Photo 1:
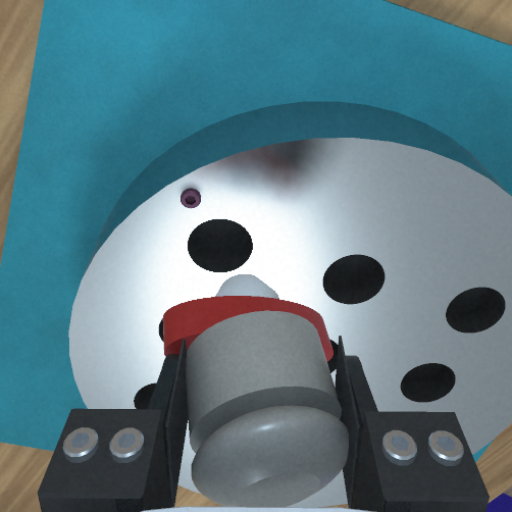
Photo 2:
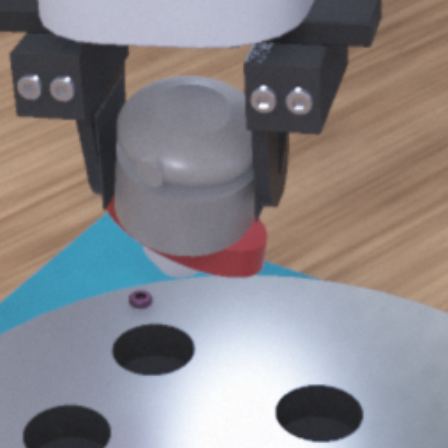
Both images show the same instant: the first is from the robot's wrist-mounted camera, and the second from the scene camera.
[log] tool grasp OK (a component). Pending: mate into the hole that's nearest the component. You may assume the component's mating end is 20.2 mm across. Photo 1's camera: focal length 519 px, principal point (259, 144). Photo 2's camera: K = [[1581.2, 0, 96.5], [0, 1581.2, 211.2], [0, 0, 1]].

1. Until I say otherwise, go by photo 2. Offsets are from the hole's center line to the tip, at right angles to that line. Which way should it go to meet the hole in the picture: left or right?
Left
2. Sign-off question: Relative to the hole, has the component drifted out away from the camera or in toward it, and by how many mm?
Out away from the camera, 3 mm
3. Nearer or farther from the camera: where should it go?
nearer
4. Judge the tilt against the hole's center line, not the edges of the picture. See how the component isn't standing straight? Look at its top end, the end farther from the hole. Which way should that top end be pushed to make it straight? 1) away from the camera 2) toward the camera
1
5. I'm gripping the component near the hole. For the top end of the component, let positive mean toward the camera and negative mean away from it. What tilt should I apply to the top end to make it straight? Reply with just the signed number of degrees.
-13
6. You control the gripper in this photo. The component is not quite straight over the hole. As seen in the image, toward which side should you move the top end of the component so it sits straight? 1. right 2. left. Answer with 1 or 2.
2
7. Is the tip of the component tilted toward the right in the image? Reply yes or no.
no
